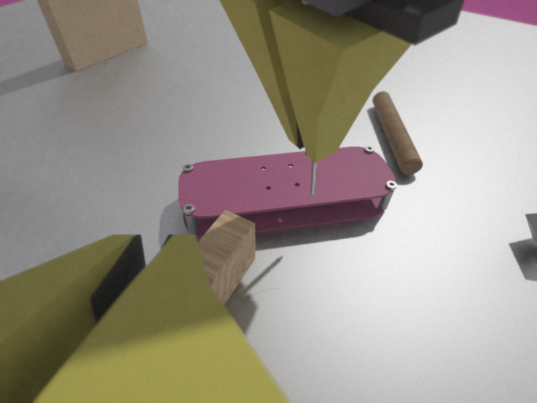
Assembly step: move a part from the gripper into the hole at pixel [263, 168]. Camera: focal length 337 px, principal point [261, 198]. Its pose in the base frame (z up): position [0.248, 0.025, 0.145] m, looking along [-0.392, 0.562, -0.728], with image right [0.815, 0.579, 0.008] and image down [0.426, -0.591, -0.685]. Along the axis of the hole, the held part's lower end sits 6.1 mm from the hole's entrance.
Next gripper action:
Swing the part's rear end 4° right and 3° towards the camera, pivoting on its leading end. Shift the part 27.0 mm left and 25.2 mm away from the camera. Then guide it straight in.
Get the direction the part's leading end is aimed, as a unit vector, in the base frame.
[0.09, -0.01, -1.00]
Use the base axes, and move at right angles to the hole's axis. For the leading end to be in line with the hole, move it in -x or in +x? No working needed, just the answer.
-x
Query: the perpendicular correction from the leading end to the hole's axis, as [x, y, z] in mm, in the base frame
[-35.8, 9.0, 0.0]
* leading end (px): [312, 197]
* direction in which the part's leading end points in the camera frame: [0.06, 0.73, 0.68]
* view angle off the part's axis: 47°
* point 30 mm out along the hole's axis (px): [264, 123]
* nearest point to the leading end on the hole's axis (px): [263, 160]
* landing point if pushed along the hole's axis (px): [311, 205]
